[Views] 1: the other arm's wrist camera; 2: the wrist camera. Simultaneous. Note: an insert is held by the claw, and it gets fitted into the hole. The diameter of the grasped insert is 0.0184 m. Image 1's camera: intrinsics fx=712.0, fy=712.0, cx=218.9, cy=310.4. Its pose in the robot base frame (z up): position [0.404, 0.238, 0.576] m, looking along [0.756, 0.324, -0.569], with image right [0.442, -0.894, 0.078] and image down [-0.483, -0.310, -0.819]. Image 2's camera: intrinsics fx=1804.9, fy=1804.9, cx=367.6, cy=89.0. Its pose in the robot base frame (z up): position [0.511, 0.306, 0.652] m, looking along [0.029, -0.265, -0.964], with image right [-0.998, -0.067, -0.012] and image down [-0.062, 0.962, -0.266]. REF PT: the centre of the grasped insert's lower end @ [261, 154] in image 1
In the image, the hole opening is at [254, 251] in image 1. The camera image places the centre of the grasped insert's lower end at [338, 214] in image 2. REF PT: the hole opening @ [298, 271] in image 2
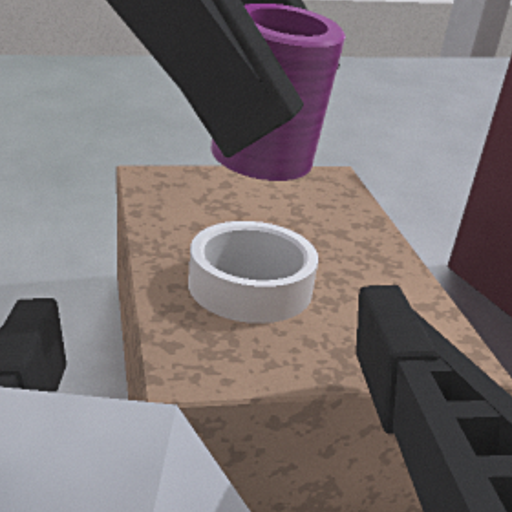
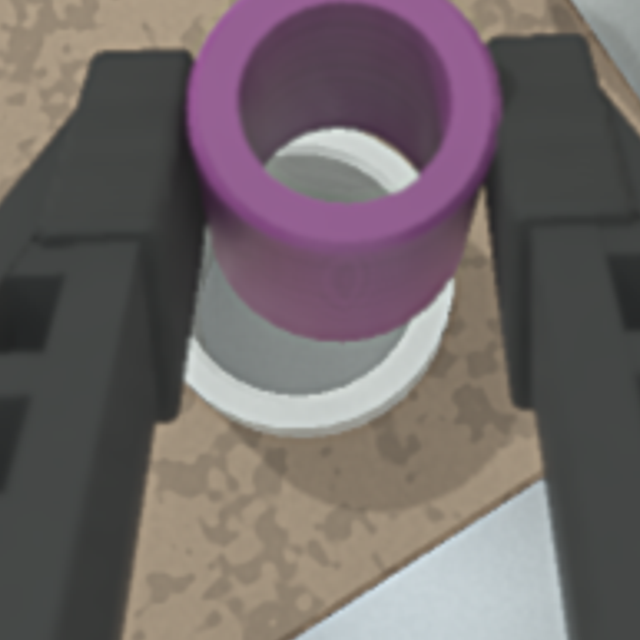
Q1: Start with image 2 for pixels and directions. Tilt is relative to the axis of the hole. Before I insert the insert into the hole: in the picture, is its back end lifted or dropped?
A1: Lifted

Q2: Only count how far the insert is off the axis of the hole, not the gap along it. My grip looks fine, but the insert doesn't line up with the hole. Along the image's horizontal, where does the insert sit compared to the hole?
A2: To the right of it.

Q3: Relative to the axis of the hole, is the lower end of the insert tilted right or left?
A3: left
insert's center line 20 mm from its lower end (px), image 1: [284, 42]
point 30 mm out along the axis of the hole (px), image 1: [272, 103]
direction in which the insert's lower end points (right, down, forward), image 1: [-0.15, 0.77, 0.62]
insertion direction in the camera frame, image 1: [-0.08, 0.82, 0.57]
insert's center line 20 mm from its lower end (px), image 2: [344, 118]
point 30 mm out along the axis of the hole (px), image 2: [276, 194]
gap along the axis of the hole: 21.9 mm
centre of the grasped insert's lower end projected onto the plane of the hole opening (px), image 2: [346, 267]
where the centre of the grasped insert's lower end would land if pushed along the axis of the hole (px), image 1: [249, 260]
